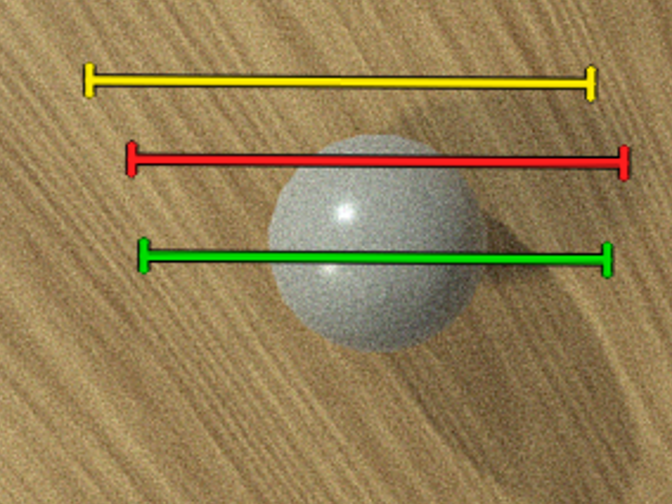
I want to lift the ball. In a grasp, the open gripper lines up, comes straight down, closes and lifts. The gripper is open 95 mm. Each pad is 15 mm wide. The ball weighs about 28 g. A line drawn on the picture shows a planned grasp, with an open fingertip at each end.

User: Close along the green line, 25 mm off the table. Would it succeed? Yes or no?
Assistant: Yes
